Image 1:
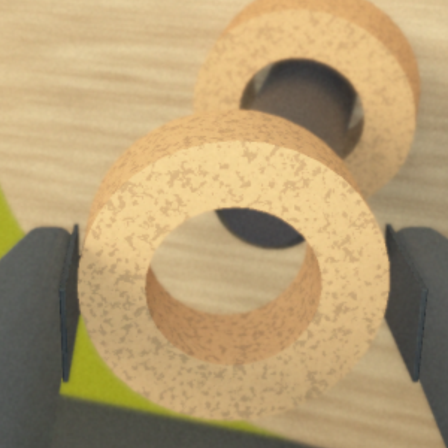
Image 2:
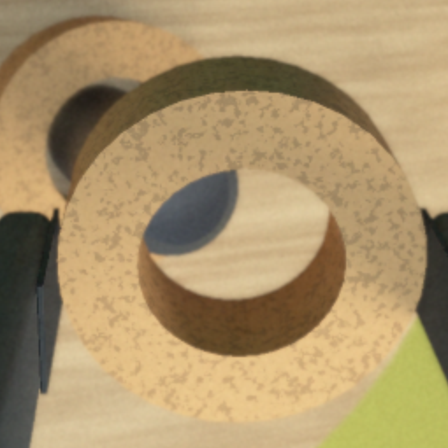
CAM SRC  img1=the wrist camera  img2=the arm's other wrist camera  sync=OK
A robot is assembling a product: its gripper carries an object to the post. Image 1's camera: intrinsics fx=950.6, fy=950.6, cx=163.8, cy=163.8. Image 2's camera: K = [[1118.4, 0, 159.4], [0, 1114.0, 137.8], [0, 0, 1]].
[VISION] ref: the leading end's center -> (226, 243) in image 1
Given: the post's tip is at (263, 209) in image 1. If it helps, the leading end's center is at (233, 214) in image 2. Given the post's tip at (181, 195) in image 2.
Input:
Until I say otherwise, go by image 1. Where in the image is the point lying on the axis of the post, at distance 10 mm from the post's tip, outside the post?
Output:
(248, 248)
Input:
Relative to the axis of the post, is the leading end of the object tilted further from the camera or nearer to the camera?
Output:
further
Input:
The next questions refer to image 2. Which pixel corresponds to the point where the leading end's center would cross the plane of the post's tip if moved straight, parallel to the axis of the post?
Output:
(204, 195)
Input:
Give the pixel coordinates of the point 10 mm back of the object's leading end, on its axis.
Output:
(239, 254)
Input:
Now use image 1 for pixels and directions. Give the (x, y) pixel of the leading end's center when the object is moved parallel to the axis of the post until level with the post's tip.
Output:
(243, 205)
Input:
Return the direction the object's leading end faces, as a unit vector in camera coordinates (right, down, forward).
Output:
[0.00, -0.34, 0.94]
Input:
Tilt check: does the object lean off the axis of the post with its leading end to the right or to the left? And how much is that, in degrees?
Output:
13° left
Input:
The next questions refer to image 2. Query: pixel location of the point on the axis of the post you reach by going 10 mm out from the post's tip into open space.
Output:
(209, 215)
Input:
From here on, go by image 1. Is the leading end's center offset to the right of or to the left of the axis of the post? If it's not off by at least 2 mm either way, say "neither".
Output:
left
